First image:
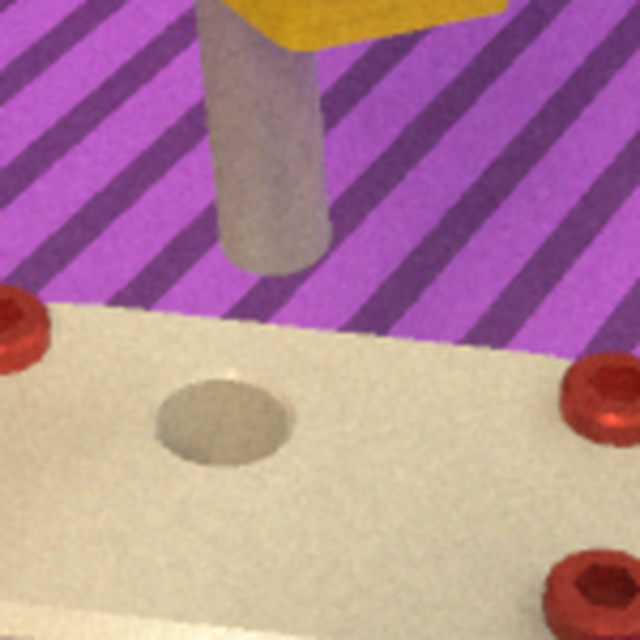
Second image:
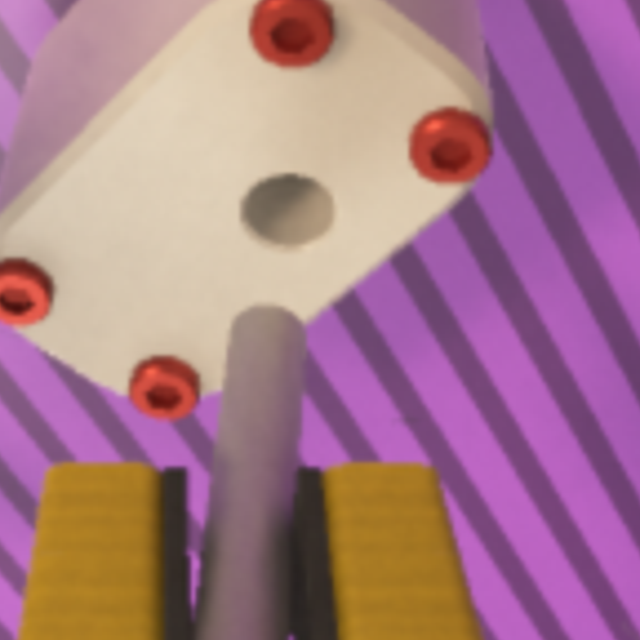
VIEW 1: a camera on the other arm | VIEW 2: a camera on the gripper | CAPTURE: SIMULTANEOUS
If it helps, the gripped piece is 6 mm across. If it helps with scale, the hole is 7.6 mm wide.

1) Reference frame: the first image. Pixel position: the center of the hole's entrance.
(221, 417)
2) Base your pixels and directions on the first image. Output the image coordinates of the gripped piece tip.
(276, 245)
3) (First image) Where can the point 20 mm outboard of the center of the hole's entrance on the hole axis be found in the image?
(230, 126)
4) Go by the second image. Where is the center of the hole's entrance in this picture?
(289, 213)
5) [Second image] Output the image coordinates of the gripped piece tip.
(268, 332)
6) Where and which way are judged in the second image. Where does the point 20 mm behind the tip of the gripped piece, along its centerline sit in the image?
(252, 500)
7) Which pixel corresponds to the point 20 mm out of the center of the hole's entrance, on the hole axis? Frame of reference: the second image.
(284, 381)
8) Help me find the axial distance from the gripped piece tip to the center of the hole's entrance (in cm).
1.22 cm
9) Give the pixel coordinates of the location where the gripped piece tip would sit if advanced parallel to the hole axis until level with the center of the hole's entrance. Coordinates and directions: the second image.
(272, 234)
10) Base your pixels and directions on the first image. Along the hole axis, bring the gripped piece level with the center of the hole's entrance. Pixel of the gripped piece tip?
(269, 417)
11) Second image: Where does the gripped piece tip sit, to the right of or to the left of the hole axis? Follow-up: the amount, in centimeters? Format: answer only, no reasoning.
left, 0.14 cm
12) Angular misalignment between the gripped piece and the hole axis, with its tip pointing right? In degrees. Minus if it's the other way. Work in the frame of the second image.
1.4
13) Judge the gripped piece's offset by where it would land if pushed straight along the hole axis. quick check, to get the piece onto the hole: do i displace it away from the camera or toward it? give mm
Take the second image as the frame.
toward the camera, 2.3 mm
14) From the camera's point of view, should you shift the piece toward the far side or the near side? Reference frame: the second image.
The near side
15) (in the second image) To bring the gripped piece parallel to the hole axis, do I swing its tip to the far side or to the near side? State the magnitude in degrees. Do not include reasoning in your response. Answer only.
near side, 7.7 deg
